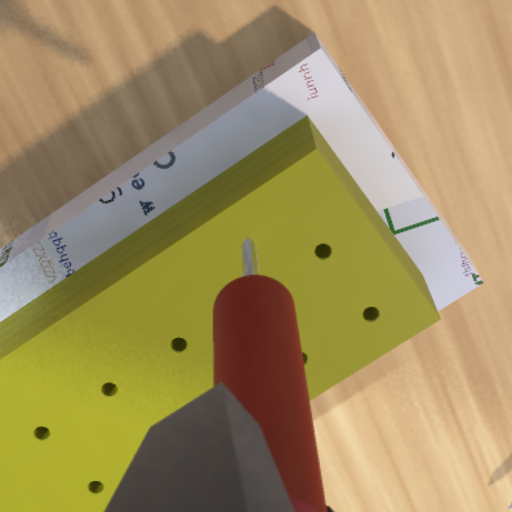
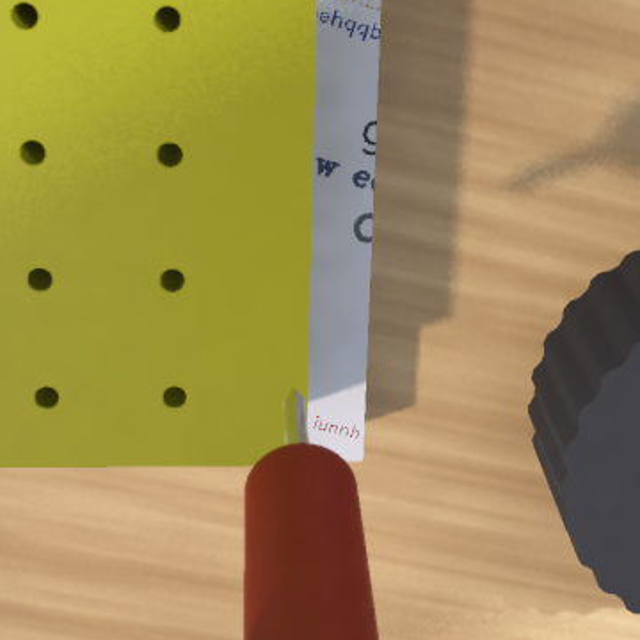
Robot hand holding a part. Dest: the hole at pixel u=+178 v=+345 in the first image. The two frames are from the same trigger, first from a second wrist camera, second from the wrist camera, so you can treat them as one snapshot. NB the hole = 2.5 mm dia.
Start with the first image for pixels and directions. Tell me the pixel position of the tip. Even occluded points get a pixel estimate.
[248, 237]

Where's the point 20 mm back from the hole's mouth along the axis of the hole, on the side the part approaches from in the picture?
[174, 422]

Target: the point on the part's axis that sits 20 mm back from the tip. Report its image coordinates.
[253, 308]

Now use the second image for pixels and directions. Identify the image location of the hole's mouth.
[170, 155]

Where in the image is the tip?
[293, 389]

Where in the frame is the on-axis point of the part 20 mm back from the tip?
[300, 489]

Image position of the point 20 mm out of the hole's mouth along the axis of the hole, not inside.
[159, 221]

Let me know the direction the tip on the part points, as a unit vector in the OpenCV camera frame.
[-0.09, -0.40, 0.91]

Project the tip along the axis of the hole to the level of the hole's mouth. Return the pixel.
[291, 351]

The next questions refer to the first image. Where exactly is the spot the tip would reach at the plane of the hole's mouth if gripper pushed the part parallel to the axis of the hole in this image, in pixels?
[245, 210]

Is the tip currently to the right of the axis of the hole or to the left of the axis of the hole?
Right

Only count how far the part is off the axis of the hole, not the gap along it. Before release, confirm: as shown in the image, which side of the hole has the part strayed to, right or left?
Right

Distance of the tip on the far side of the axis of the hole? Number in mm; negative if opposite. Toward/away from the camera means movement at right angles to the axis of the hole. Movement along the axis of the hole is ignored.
-22.3

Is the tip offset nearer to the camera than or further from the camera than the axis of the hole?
Nearer

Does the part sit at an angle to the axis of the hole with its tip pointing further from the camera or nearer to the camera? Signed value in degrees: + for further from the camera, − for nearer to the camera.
0
